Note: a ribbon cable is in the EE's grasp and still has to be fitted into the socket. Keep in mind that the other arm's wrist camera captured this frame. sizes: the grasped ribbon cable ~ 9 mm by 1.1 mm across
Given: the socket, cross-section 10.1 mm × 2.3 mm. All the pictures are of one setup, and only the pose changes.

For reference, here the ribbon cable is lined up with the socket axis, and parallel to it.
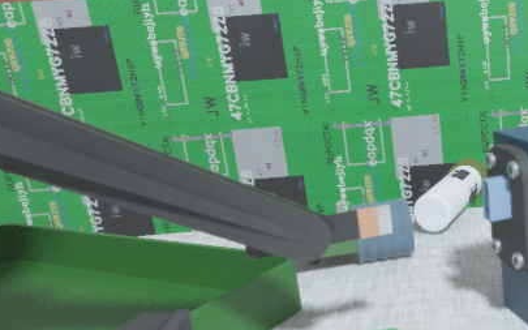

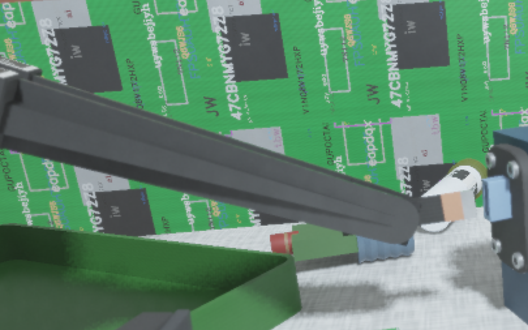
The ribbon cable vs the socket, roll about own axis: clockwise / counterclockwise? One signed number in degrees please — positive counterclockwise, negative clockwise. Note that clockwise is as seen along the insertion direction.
0.0

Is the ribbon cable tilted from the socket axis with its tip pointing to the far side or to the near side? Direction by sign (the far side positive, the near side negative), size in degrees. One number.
-24.2

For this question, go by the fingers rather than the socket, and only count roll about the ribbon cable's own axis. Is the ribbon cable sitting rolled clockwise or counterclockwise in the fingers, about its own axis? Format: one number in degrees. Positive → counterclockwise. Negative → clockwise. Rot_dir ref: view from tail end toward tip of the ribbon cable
1.1
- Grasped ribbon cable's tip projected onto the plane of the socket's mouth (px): (494, 199)

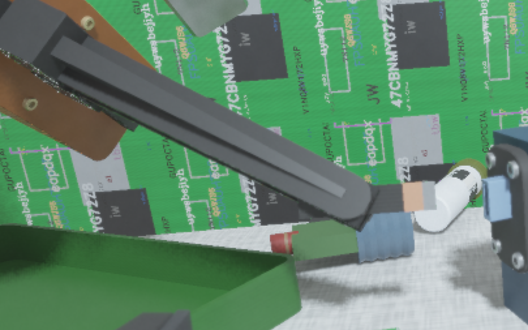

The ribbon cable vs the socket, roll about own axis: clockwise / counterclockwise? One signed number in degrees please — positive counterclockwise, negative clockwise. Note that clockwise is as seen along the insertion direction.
10.6

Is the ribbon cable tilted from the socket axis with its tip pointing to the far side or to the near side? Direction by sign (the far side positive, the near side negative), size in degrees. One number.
-20.2

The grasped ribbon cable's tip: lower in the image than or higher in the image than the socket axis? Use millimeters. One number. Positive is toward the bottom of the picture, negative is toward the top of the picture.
-5

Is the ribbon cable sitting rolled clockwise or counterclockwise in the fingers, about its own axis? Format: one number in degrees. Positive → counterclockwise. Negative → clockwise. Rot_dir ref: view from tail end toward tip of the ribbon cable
-20.3
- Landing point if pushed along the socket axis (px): (484, 186)

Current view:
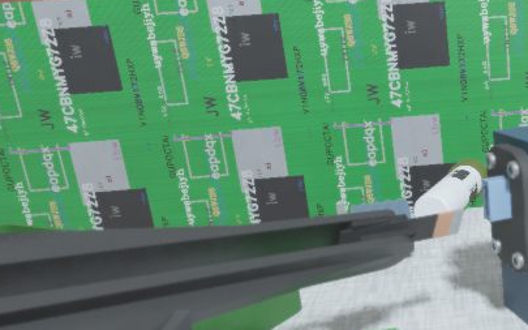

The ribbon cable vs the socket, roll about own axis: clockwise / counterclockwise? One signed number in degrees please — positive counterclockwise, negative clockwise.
-22.0

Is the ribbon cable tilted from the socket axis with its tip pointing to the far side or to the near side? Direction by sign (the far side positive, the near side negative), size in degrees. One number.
17.6

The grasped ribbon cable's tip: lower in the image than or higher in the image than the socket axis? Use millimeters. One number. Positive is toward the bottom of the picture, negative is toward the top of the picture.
5

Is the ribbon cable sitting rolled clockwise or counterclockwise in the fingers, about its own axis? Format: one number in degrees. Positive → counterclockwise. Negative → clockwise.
19.9
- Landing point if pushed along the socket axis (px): (490, 215)

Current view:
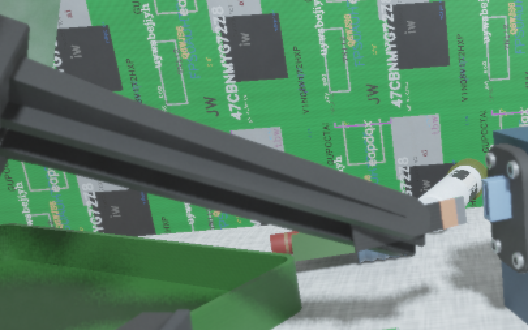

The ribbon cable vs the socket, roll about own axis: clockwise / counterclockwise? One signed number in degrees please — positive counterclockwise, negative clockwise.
9.3

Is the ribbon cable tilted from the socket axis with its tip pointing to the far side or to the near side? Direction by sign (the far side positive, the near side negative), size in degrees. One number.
20.9

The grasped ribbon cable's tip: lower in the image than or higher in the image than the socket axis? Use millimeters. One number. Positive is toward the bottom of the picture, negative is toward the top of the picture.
2

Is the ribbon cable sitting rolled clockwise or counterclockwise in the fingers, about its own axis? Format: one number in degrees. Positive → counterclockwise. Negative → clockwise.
-31.1
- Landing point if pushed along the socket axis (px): (481, 206)
